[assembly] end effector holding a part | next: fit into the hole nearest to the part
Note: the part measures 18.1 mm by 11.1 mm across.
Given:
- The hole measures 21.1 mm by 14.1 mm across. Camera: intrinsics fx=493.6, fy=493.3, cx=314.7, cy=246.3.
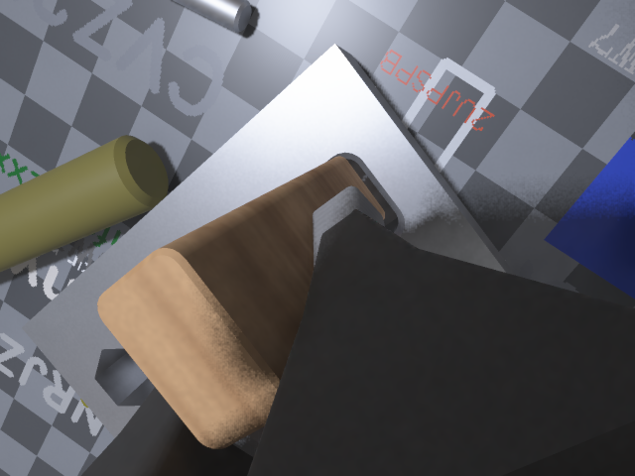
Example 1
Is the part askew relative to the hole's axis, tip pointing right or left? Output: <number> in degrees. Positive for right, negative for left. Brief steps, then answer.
Tip at [346, 198]
50 mm back along its center line: [278, 266]
If it were straight, that would be at [283, 261]
The difference has a component of 4.8 px left
At about 7.14 px/mm, that's 4.8 / 7.14 = 0.7 mm
Its tail end leans asin(0.7 / 50) = 1° that way, so its tip points right
Answer: +1
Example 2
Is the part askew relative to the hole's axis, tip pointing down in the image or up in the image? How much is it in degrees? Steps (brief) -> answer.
Tip at [346, 198]
50 mm back along its center line: [278, 266]
If it were straight, that would be at [283, 261]
The difference has a component of 5.4 px down in the image
At about 7.09 px/mm, that's 5.4 / 7.09 = 0.8 mm
Its tail end leans asin(0.8 / 50) = 1° that way, so its tip points up in the image
Answer: 1° up
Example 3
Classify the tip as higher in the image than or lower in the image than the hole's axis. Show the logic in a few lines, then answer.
Tip at [346, 198], hole at [352, 208]
Gap along the axis ≈ 1.2 mm
Pushed straight in, it lands at [347, 197]
Its miss has a component of 10.0 px up in the image
Scale that way ≈ 4.26 px/mm
Offset = 10.0 / 4.26 = 2.3 mm
Answer: higher
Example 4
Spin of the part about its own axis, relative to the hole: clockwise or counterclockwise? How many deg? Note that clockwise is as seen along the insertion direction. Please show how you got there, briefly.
Across its tip, its midline runs from [324, 168] to [368, 228]
Matched to the hole, that would run from [323, 169] to [368, 228]
So it's rolled about 1° clockwise
Answer: 1° clockwise
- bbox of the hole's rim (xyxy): [301, 152, 404, 260]
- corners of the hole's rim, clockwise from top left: [301, 190], [348, 152], [404, 226], [355, 260]
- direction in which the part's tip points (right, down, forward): [0.24, -0.27, 0.93]
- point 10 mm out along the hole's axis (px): [344, 216]
